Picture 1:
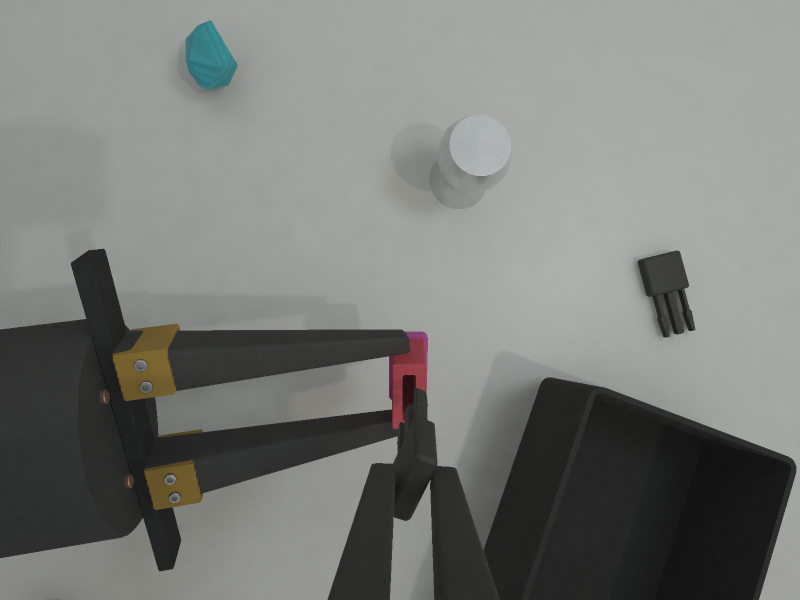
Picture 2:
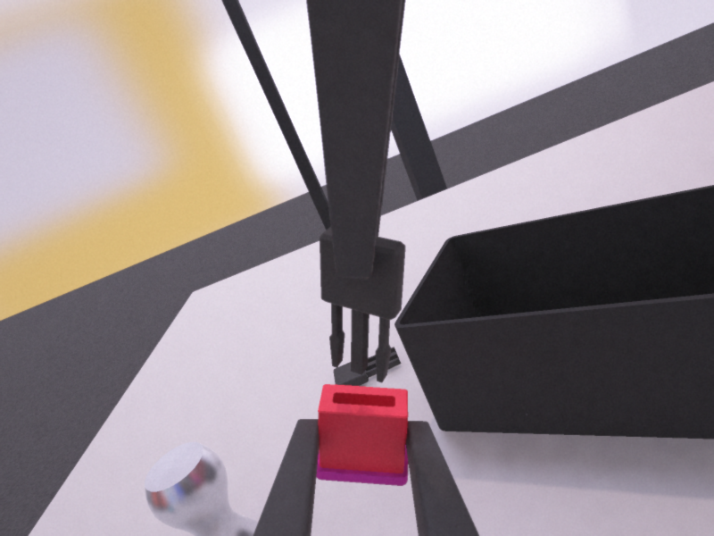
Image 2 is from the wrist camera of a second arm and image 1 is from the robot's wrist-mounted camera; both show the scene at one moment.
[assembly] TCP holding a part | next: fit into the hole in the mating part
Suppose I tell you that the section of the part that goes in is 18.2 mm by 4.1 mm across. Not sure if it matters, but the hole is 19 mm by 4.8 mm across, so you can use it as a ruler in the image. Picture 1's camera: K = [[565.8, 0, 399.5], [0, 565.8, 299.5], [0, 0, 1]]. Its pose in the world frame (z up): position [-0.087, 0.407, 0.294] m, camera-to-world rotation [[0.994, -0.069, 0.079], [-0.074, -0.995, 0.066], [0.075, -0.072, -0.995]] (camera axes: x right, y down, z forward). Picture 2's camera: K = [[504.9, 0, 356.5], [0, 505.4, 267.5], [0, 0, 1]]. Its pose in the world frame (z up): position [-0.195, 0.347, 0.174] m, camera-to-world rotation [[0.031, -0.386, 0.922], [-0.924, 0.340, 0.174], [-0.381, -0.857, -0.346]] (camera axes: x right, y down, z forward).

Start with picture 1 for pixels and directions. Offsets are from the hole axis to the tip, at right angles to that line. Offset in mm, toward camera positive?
2 mm
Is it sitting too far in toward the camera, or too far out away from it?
Too far in toward the camera
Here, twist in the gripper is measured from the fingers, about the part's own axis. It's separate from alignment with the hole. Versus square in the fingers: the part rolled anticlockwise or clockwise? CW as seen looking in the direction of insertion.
Clockwise
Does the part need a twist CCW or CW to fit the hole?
It needs a 21° twist CCW.
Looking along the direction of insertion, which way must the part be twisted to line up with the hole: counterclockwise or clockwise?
counterclockwise
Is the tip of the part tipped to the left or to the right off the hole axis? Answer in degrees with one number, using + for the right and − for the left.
+1
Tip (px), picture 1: [412, 408]
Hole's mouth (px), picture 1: [409, 398]
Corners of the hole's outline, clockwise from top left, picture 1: [402, 374], [416, 374], [415, 420], [402, 420]
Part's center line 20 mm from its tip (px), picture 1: [412, 441]
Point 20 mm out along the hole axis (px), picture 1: [410, 428]
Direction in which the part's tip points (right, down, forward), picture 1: [0.02, -0.33, 0.94]
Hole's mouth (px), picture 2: [363, 399]
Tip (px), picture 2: [359, 370]
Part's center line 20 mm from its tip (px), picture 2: [360, 314]
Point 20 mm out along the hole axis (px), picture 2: [365, 346]
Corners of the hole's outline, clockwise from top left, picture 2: [333, 392], [395, 396], [395, 407], [331, 403]
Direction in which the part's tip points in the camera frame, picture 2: [-0.01, 0.87, 0.49]
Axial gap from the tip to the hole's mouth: 10 mm
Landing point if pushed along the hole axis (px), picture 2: [358, 397]
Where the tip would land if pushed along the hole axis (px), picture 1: [411, 394]
